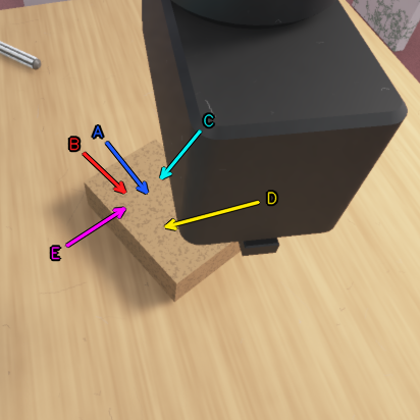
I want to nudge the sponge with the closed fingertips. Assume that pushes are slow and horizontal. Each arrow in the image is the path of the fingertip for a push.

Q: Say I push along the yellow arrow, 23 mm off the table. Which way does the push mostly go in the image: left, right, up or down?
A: left

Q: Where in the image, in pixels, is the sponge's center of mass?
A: (164, 214)

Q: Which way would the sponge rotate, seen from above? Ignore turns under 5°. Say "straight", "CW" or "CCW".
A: CW
